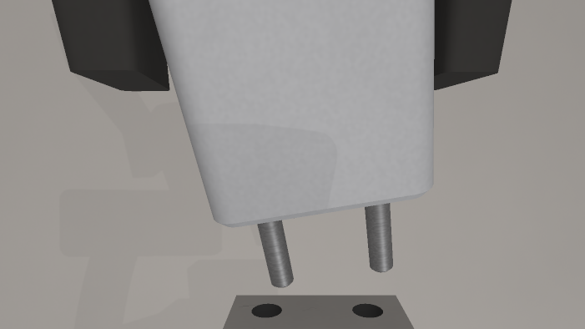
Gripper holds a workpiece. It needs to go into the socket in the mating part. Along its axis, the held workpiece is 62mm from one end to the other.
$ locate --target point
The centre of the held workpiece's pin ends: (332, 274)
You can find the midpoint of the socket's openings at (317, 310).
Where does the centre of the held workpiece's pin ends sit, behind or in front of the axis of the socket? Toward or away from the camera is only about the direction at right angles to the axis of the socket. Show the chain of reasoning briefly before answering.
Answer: Leading end at (332, 274), socket at (317, 310)
Gap along the axis ≈ 6.2 mm
Pushed straight in, it lands at (331, 304)
Its miss has a component of 6.1 px away from the viewer
Scale that way ≈ 2.37 px/mm
Offset = 6.1 / 2.37 = 2.6 mm
Answer: Behind
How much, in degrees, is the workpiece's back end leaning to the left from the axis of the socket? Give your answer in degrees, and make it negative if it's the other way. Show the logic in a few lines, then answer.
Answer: Leading end at (332, 274)
30 mm back along its center line: (308, 115)
If it were straight, that would be at (335, 109)
The difference has a component of 25.9 px to the left
At about 6.18 px/mm, that's 25.9 / 6.18 = 4.2 mm
Its back end leans asin(4.2 / 30) = 8° that way, so its leading end points to the right
Answer: 8
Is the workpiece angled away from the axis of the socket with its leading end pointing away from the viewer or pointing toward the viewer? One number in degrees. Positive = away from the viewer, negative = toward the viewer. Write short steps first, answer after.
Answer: If it were straight, the workpiece would be seen about 68° from end-on
It's seen about 55° from end-on
Its back end leans 68 - 55 = 13° toward the viewer, so its leading end points away from the viewer
Answer: 13
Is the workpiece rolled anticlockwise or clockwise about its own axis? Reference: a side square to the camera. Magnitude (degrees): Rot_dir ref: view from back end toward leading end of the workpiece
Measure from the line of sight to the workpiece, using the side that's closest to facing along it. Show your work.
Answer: Across its leading end, its midline runs from (272, 284) to (392, 265)
Square to the camera, that would run from (272, 283) to (392, 266)
So it's rolled about 2° anticlockwise
Answer: Anticlockwise, 2°
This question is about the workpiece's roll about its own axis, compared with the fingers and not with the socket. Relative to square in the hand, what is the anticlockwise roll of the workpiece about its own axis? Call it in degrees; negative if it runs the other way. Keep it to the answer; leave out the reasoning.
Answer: -5
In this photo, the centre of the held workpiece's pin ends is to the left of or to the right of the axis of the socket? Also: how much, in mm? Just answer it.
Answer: Right, 2.7 mm
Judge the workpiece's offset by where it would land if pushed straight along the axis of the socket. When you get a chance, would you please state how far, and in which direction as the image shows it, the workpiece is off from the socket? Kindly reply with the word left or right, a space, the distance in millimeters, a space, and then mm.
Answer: right 2.7 mm
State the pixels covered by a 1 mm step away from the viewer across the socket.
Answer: 2.5
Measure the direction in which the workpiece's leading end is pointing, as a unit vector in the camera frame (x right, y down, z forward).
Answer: [0.15, 0.87, 0.46]
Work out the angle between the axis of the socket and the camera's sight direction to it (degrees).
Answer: 63°
